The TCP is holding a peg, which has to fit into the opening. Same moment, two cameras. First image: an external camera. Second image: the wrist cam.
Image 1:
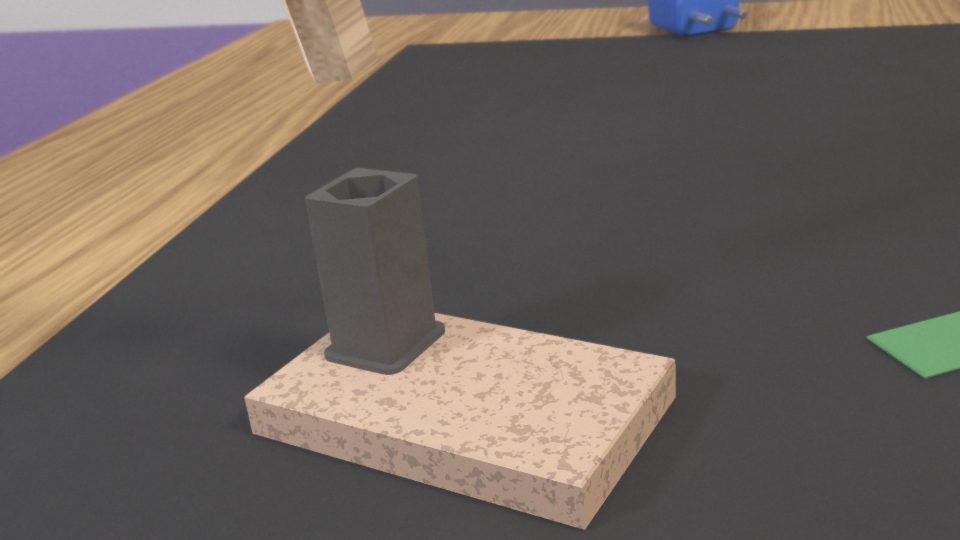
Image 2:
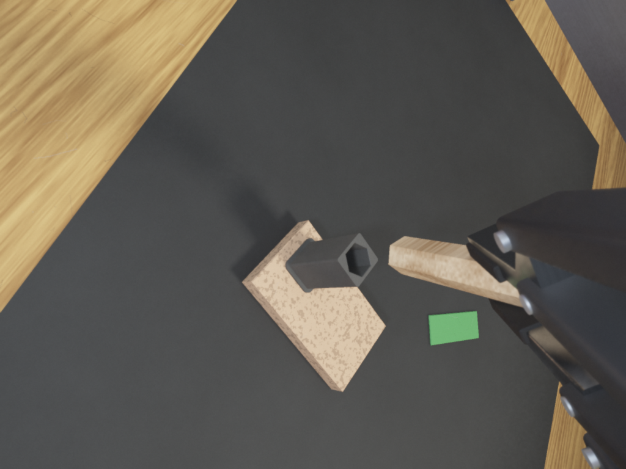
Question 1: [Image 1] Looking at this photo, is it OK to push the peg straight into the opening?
No. Swing the peg's tail end 10° right and 14° farther from the camera, pivoting on its tip. Twist it 12° counterclockwise, as seen from its tail end. Then slide it straight in.
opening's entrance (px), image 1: x=361, y=186
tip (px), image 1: x=342, y=63
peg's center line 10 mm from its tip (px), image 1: x=327, y=19
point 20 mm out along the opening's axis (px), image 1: x=347, y=95
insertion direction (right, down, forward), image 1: [0.09, 0.90, 0.43]
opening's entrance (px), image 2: x=358, y=259
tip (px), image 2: x=403, y=255
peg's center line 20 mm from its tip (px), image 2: x=435, y=261
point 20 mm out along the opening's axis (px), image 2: x=390, y=256
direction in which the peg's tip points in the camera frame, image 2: [-0.42, -0.09, 0.90]
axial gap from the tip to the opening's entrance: 26.8 mm
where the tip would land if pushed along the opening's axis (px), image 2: x=358, y=260
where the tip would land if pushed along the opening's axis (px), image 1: x=361, y=186
